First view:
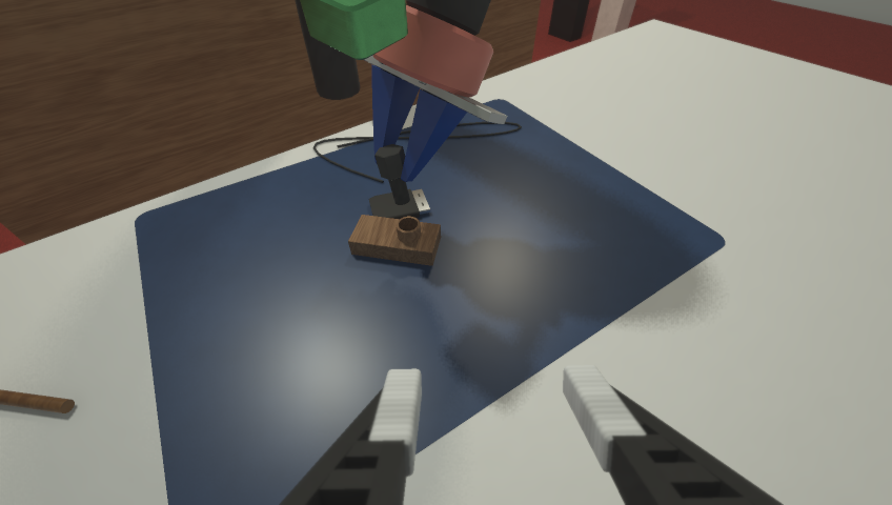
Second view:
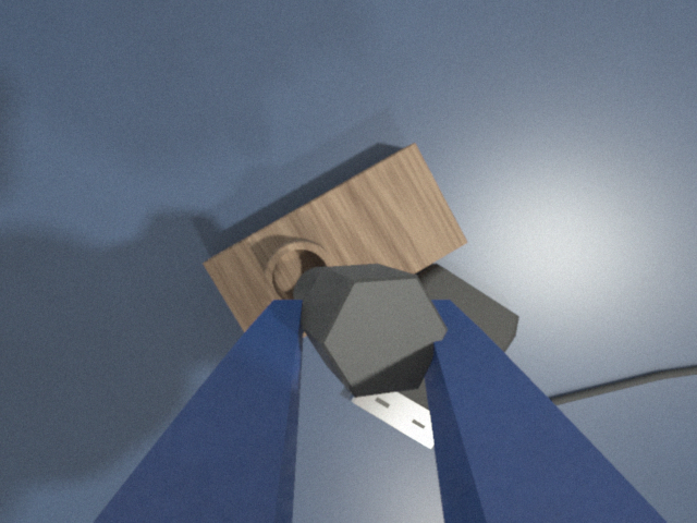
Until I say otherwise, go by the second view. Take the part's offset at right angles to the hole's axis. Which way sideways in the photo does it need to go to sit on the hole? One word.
left
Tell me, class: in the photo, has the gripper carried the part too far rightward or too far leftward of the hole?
It has carried it too far rightward.
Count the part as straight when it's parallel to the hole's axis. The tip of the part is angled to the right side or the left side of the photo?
It is angled to the left side.
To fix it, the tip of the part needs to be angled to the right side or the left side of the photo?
It needs to be angled to the right side.
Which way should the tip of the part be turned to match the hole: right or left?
Right
